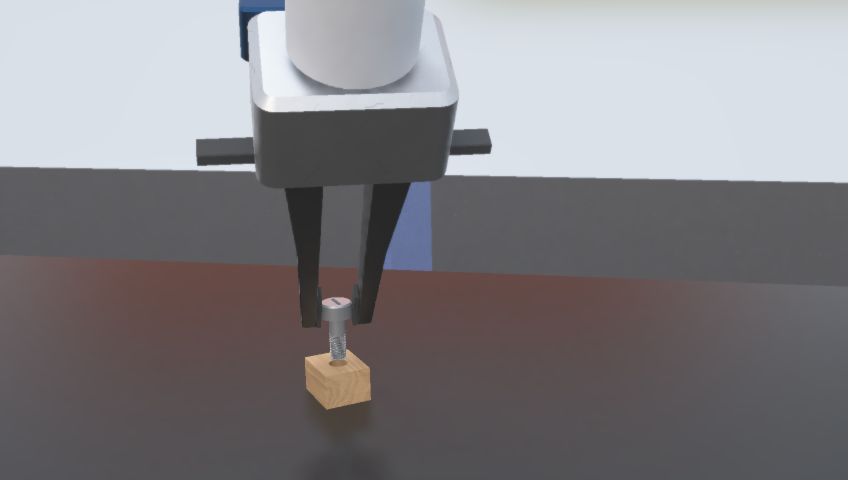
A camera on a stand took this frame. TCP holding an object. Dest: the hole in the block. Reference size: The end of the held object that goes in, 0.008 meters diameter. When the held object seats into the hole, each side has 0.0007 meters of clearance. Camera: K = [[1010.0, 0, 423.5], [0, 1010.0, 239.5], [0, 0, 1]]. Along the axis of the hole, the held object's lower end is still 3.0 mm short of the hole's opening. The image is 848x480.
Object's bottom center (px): (338, 357)
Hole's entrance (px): (338, 363)
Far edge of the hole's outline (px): (338, 359)
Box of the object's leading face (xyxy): [330, 354, 346, 360]
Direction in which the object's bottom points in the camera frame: [0.02, 0.97, 0.26]
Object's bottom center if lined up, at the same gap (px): (338, 357)
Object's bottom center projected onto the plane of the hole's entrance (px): (338, 363)
